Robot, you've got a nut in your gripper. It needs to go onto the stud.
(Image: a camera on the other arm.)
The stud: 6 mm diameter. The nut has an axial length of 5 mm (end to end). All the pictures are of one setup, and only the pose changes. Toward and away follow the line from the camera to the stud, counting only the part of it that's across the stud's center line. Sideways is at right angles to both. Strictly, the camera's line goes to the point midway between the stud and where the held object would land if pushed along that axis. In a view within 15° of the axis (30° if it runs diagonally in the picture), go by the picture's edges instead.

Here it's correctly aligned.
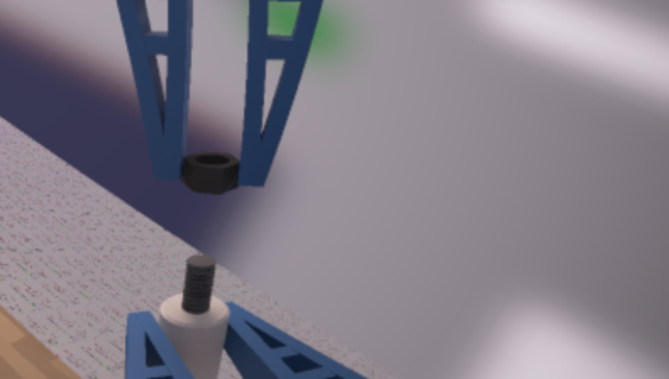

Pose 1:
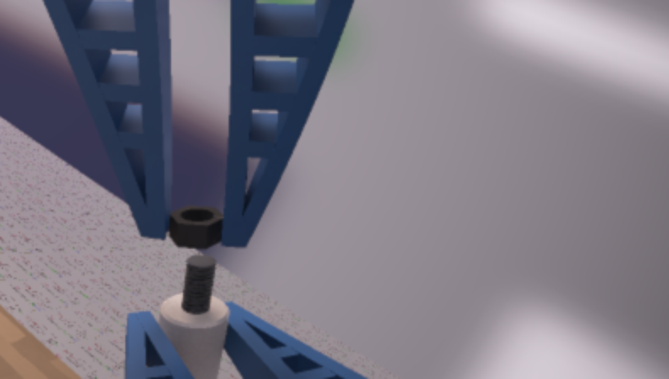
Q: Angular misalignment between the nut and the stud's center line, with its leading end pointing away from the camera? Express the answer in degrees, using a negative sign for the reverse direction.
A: 0
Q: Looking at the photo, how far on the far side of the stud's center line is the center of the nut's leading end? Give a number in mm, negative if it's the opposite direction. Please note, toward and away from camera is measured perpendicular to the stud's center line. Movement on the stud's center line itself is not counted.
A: 1
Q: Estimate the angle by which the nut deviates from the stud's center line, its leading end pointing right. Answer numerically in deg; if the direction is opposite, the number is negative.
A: 2
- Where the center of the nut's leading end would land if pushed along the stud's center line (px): (193, 257)
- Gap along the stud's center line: 4 mm

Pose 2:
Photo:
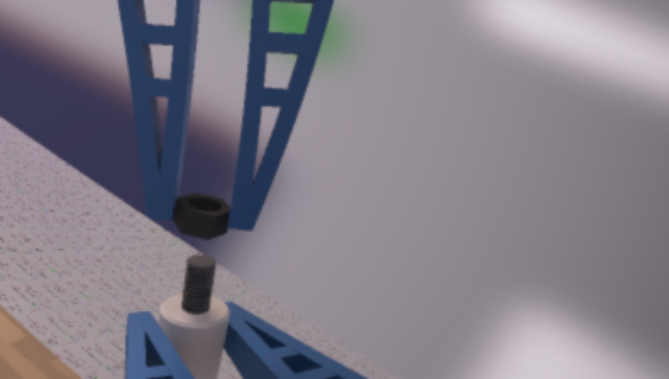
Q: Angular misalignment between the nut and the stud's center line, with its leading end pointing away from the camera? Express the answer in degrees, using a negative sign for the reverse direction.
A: 1
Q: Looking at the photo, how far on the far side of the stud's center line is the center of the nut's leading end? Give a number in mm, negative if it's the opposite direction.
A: 1
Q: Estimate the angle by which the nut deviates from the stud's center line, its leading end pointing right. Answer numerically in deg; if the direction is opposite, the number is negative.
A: -8
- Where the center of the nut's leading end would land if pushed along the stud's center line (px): (195, 257)
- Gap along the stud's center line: 6 mm

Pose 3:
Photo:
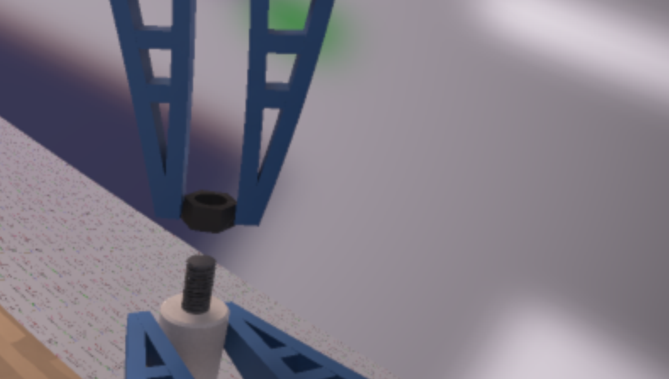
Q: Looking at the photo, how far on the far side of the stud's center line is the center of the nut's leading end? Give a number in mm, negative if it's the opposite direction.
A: 4
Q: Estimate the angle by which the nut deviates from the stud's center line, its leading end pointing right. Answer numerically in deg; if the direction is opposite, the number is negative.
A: -2
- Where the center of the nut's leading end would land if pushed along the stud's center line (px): (204, 251)
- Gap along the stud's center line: 6 mm

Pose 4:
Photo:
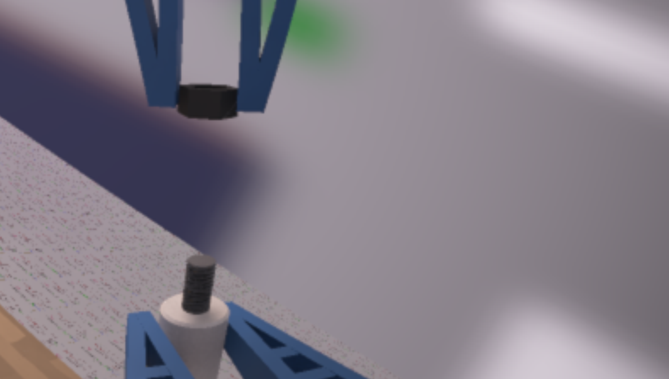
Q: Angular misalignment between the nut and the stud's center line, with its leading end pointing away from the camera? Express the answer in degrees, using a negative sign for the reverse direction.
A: -4
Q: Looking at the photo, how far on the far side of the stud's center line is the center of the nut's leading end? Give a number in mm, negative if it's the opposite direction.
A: -3
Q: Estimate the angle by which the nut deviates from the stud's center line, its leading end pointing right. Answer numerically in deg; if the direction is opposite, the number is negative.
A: -1
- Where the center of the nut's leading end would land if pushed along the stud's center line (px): (192, 267)
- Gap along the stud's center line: 30 mm

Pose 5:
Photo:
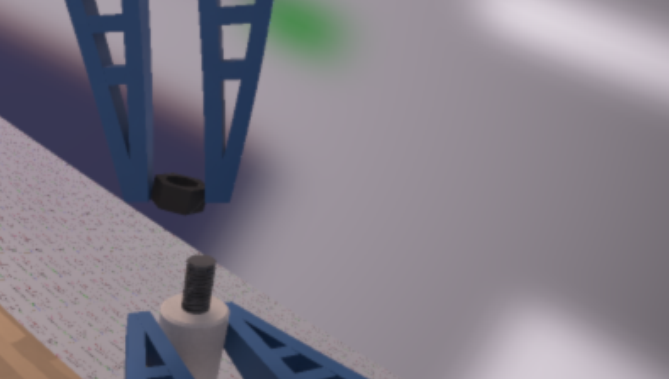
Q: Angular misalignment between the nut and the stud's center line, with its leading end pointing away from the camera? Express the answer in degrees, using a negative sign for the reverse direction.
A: -4
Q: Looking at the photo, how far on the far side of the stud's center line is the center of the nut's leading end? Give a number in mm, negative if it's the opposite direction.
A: 4
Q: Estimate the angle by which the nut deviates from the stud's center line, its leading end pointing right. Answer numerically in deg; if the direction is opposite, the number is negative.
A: -9
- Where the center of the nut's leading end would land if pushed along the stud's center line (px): (171, 250)
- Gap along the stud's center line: 10 mm

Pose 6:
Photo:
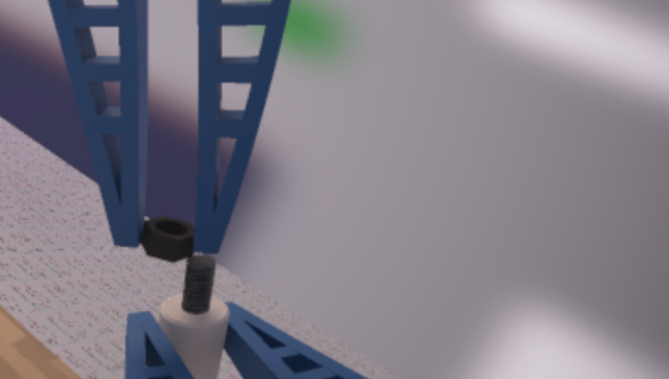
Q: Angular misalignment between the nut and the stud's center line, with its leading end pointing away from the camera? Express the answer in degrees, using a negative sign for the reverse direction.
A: 0
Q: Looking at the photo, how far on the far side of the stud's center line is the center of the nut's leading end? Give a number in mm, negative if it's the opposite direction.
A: 2
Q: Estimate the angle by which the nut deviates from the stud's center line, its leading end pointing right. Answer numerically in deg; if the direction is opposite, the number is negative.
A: -8
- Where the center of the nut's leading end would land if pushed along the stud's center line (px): (165, 254)
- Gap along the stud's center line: 1 mm

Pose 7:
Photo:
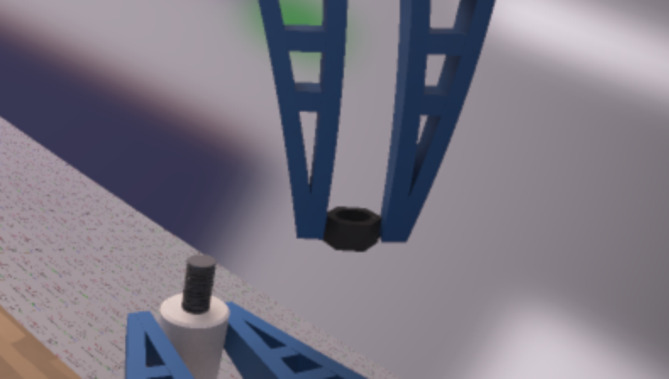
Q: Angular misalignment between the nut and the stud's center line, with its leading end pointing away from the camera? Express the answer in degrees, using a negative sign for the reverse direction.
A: -3
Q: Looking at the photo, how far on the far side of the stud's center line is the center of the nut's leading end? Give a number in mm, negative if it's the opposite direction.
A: -3
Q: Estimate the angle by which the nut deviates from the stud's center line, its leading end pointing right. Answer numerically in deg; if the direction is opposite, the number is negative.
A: 0
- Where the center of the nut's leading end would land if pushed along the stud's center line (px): (341, 280)
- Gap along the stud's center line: 8 mm
